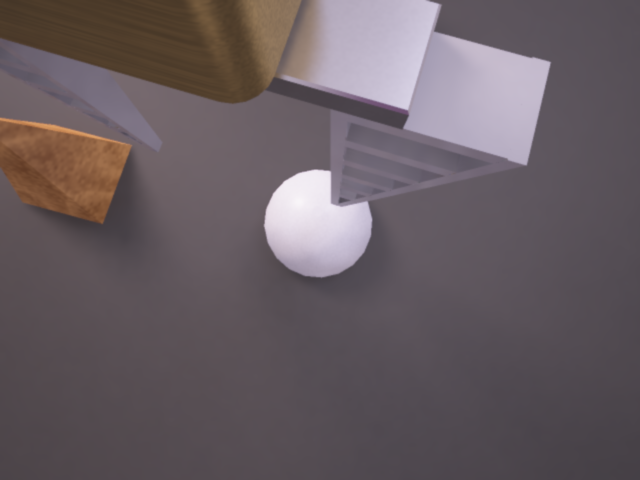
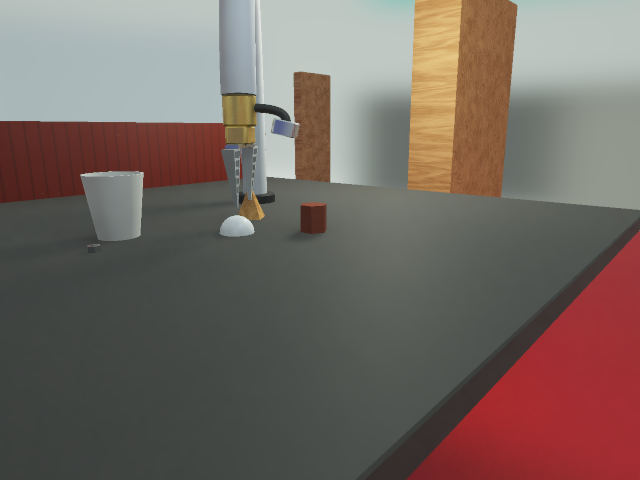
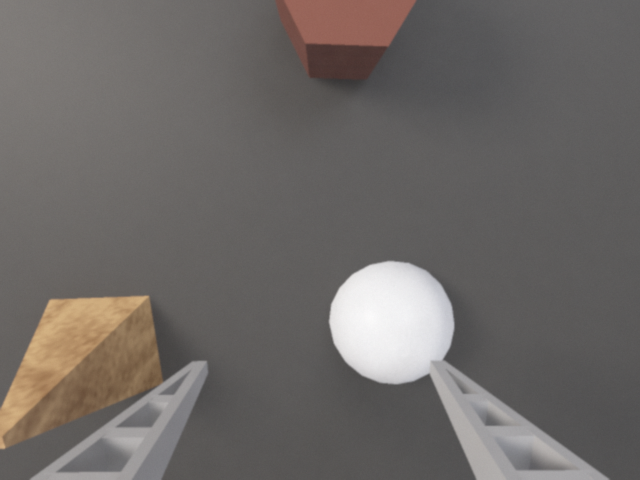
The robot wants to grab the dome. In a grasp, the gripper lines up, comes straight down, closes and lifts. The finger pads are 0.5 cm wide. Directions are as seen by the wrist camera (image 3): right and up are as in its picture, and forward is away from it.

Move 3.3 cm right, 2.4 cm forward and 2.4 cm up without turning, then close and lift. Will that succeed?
No

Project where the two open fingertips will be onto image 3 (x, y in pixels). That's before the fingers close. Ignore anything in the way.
[307, 286] and [492, 286]
